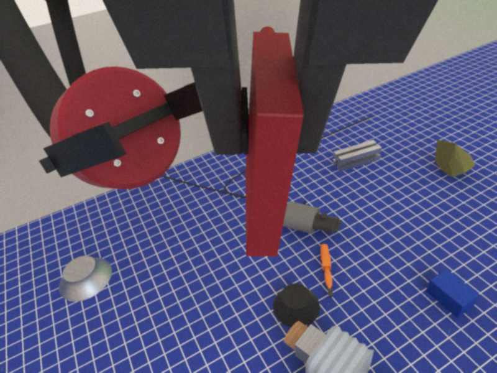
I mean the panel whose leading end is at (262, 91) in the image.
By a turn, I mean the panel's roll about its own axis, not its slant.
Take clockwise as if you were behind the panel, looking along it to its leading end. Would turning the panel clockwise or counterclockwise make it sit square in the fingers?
counterclockwise

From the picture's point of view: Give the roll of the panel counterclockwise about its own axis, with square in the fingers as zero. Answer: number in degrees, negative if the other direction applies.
-4

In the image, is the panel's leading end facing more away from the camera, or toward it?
away

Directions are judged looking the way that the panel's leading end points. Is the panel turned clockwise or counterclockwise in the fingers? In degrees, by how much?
clockwise, 4°
